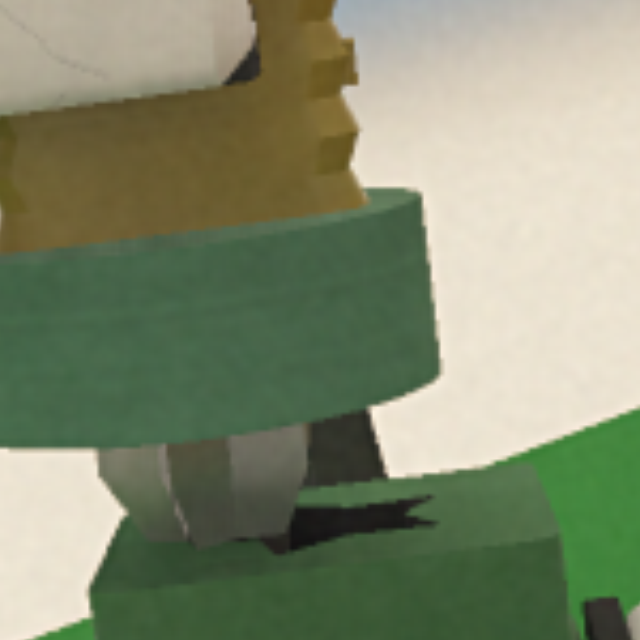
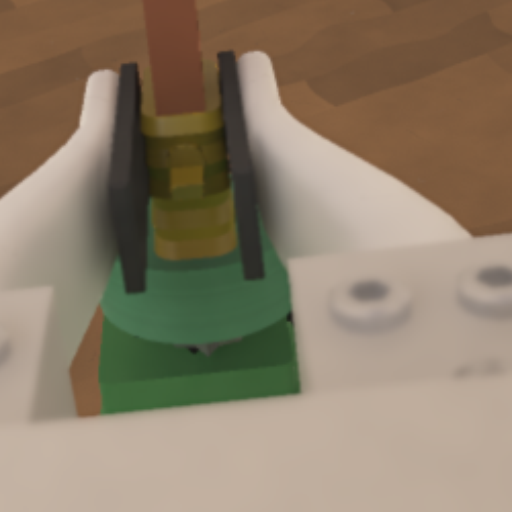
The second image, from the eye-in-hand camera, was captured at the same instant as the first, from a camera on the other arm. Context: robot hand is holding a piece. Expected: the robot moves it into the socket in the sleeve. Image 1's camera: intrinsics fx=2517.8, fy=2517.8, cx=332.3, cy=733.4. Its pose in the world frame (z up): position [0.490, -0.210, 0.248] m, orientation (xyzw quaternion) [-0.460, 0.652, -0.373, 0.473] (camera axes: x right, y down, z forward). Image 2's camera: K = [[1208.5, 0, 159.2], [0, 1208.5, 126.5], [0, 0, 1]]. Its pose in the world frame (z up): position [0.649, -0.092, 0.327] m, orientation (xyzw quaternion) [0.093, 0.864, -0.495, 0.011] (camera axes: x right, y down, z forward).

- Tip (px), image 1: (224, 531)
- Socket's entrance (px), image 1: (325, 523)
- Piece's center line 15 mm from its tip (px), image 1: (188, 274)
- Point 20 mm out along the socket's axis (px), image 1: (280, 181)
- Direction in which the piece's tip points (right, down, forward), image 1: [0.12, 0.95, 0.29]
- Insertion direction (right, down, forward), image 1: [0.13, 0.96, 0.26]
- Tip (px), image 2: (207, 338)
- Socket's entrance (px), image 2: (193, 320)
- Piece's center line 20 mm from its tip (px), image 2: (192, 203)
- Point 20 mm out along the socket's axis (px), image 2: (174, 190)
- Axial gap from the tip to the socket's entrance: 1 mm
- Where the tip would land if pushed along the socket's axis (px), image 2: (207, 342)
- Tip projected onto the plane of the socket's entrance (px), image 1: (226, 541)
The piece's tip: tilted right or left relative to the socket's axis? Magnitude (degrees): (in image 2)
1° left
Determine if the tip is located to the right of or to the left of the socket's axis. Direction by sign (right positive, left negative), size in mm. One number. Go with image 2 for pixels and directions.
2
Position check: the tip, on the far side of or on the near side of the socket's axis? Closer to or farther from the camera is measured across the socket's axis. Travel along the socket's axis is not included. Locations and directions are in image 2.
Near side
